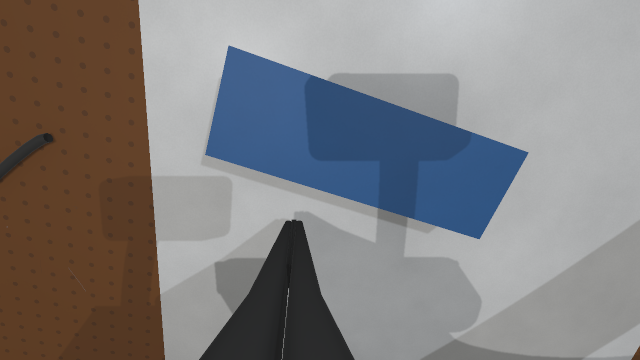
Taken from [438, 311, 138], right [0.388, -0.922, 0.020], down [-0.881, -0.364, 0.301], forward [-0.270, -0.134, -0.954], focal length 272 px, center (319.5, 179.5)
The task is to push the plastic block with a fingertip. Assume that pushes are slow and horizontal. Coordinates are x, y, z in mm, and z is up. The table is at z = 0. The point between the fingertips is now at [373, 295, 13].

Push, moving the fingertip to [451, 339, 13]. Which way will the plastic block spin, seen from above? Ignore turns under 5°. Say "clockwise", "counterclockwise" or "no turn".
clockwise

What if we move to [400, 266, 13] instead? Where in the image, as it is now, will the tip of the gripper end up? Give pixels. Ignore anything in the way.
[368, 205]

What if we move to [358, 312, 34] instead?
[243, 268]
